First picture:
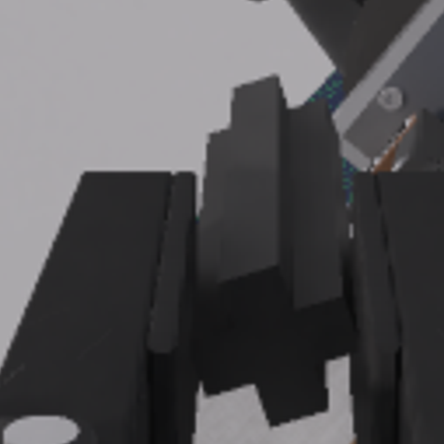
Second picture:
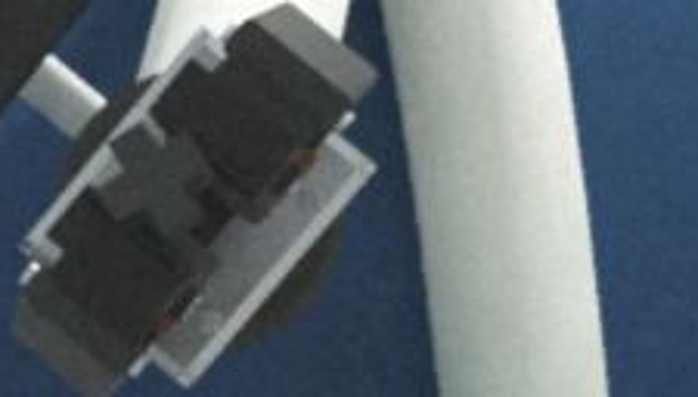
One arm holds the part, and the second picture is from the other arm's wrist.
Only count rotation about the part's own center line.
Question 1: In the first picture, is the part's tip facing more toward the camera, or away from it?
away
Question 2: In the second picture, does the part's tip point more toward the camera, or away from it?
toward
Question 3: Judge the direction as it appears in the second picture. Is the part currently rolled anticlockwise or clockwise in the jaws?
clockwise
